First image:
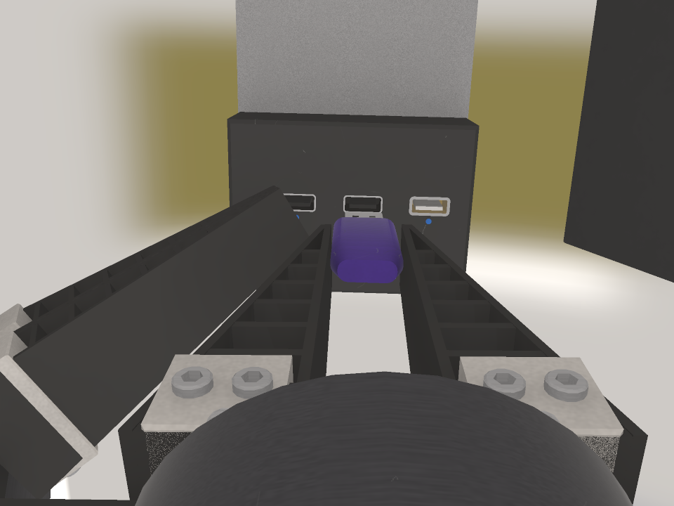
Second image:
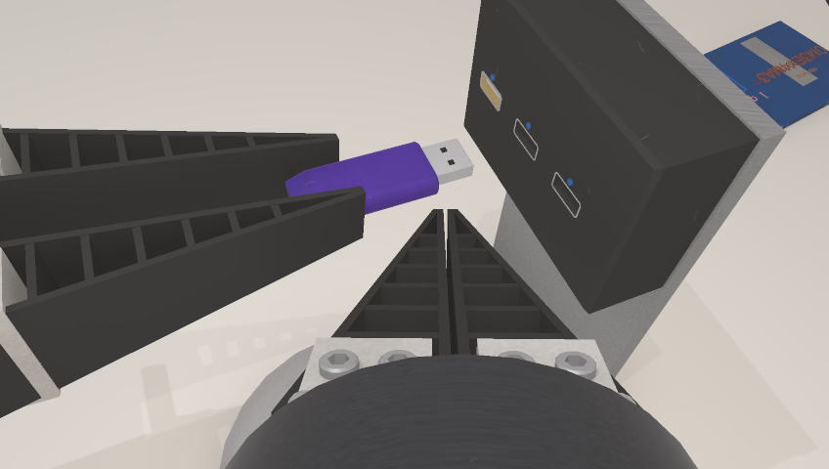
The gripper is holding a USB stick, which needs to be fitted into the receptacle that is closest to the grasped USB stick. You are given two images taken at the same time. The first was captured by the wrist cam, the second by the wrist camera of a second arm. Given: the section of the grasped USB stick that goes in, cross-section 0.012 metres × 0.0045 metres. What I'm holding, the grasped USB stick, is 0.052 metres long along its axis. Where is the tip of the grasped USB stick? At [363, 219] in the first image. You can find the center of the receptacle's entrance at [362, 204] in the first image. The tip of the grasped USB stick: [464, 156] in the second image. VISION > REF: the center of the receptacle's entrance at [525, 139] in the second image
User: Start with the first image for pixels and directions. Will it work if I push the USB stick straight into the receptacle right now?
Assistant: Yes. It's lined up and straight, so guide it straight in.
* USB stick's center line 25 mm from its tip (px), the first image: [365, 240]
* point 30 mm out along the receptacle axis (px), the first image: [364, 227]
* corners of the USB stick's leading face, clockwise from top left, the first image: [345, 211], [382, 212], [381, 226], [344, 225]
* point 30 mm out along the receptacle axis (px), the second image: [434, 164]
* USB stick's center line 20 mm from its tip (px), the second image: [401, 174]
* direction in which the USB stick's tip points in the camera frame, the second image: [0.92, -0.28, 0.26]
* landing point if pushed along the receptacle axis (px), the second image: [525, 139]
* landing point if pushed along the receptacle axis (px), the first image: [362, 204]
